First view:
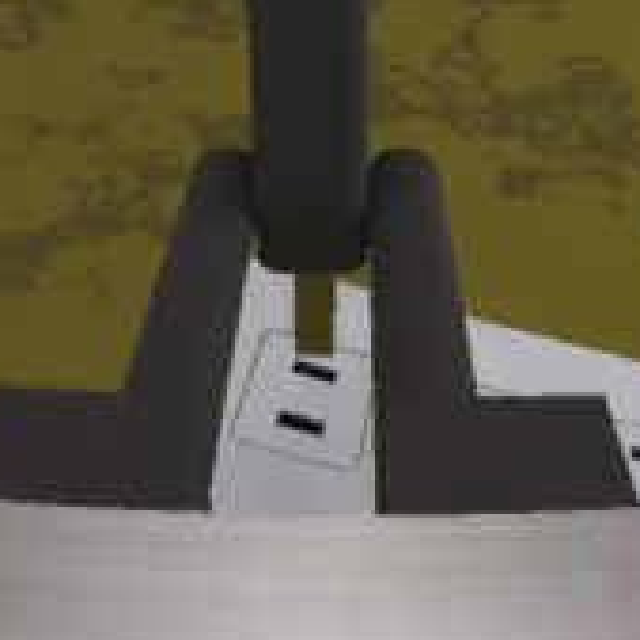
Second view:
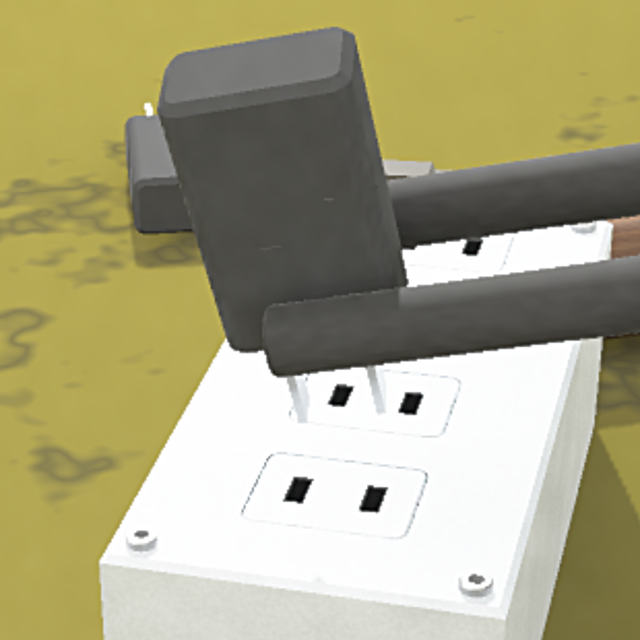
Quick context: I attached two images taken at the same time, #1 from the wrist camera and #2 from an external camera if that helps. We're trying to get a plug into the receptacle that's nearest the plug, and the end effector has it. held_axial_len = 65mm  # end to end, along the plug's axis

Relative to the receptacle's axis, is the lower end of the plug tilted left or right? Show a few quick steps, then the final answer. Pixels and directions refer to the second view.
Lower end at (343, 407)
50 mm back along its center line: (276, 151)
If it were straight, that would be at (348, 112)
The difference has a component of 70.8 px left
At about 6.88 px/mm, that's 70.8 / 6.88 = 10.3 mm
Its tail end leans asin(10.3 / 50) = 12° that way, so its lower end points right
So: right
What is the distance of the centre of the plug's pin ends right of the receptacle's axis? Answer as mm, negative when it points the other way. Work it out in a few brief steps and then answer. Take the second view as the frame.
Lower end at (343, 407), receptacle at (335, 494)
Gap along the axis ≈ 17.6 mm
Pushed straight in, it lands at (342, 500)
Its miss has a component of 6.6 px right
Scale that way ≈ 6.06 px/mm
Offset = 6.6 / 6.06 = 1.1 mm
So: +1.1
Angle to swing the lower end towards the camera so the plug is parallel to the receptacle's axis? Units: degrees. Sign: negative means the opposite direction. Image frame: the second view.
+11
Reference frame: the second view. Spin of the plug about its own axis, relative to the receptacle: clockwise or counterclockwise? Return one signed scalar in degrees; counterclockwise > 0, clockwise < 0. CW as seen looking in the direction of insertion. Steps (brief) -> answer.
Across its lower end, its midline runs from (300, 412) to (387, 402)
Matched to the receptacle, that would run from (301, 408) to (386, 406)
So it's rolled about 8° counterclockwise
So: +8
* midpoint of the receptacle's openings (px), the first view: (308, 397)
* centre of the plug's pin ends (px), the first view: (316, 332)
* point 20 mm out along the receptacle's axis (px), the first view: (330, 319)
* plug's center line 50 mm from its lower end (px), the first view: (312, 37)
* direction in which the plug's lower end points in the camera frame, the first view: [0.00, 0.90, 0.43]
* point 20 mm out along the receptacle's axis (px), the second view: (337, 389)
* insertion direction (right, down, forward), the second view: [0.04, 0.83, 0.56]
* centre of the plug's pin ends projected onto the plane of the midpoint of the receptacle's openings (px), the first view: (297, 400)
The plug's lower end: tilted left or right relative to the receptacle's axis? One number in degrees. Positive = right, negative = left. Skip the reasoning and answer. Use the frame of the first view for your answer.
+13
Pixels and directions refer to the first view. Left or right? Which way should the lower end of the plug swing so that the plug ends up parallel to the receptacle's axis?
left
